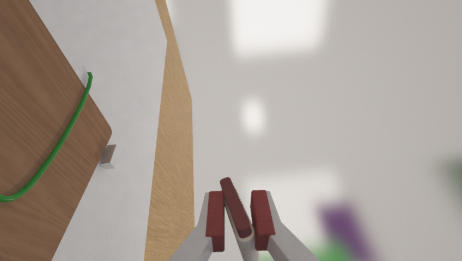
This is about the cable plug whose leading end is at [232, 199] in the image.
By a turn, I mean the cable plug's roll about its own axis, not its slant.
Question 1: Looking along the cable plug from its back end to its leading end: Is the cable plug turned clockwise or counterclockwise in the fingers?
Clockwise
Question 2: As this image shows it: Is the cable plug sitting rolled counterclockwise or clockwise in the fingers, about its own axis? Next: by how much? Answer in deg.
17° counterclockwise
